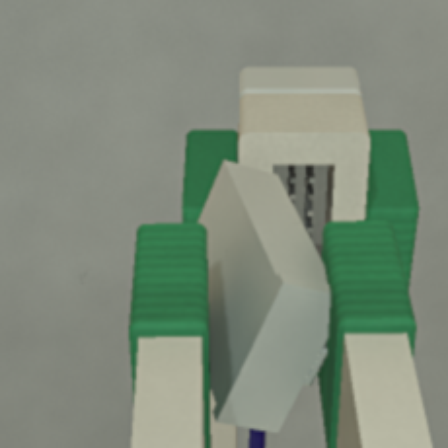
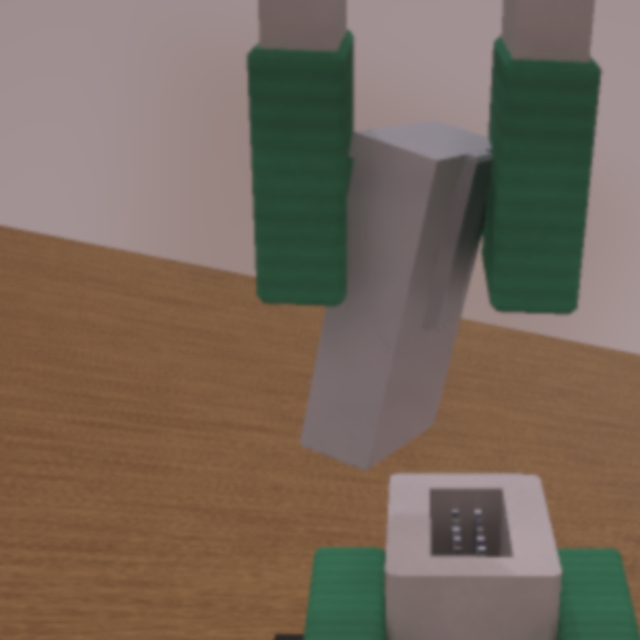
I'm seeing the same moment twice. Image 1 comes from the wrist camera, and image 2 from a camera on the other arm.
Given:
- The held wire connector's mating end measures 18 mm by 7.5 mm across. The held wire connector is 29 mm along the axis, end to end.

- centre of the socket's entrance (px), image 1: (301, 227)
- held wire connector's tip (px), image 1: (224, 226)
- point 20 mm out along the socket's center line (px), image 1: (307, 306)
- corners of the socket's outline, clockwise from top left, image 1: (272, 164), (334, 164), (328, 285), (270, 285)
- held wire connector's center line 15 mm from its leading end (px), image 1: (250, 290)
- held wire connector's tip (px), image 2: (369, 436)
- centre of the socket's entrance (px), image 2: (468, 520)
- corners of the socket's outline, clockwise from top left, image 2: (429, 487), (502, 488), (513, 557), (430, 556)
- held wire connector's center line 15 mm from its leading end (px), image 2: (401, 293)
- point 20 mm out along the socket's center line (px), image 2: (474, 326)
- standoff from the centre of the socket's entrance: 8 mm
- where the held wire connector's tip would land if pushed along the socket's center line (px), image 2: (370, 504)
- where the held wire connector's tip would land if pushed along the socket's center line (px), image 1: (224, 199)
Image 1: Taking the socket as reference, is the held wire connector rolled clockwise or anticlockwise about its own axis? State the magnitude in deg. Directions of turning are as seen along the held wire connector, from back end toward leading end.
22 degrees clockwise
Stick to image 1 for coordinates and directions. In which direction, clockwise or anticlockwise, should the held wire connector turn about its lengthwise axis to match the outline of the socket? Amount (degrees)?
22 degrees anticlockwise
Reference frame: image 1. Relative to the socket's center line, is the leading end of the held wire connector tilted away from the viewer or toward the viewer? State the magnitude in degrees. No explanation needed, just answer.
3 degrees toward
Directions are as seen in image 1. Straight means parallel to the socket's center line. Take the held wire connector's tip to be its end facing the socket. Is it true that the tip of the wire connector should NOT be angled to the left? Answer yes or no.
yes
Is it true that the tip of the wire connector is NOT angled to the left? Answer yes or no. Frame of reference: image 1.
no
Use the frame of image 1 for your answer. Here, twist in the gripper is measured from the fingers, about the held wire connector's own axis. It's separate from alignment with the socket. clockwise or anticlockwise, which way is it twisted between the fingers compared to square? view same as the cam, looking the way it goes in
clockwise
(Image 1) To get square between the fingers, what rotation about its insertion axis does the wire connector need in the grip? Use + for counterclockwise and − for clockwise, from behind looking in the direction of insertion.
23°
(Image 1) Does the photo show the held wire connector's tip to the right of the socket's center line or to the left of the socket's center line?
left
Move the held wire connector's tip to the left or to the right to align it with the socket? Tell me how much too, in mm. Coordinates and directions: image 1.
10 mm right
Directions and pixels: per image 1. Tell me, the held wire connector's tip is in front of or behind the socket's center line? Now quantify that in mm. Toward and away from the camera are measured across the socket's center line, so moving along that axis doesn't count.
5 mm in front
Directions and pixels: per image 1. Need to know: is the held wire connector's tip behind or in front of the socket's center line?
in front
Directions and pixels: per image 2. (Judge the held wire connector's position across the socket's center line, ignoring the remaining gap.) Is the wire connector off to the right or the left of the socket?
It's off to the left.
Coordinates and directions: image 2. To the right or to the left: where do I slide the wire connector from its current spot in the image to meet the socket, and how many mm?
To the right, 10 mm
